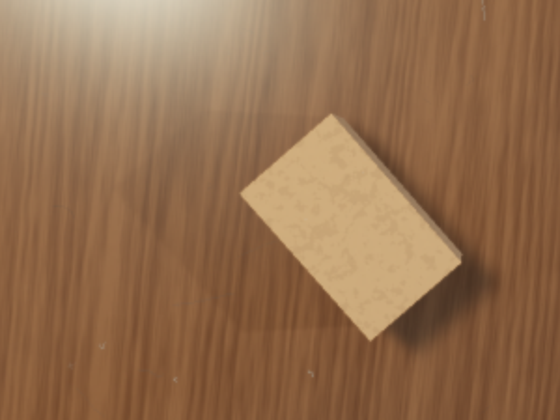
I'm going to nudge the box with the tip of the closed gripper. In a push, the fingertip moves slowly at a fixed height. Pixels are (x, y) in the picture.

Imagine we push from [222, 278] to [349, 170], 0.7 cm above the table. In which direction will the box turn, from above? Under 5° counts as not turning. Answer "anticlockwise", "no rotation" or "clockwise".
clockwise
